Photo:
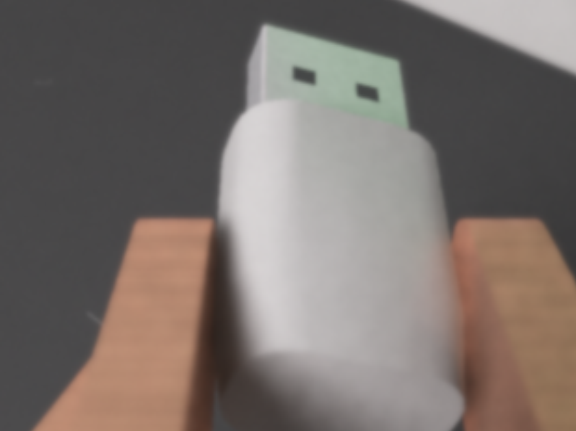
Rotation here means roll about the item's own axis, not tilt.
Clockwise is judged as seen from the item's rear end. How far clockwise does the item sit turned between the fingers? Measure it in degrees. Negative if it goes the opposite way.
18

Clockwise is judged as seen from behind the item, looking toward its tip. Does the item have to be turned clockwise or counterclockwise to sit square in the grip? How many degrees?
18° counterclockwise

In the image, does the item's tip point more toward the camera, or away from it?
away
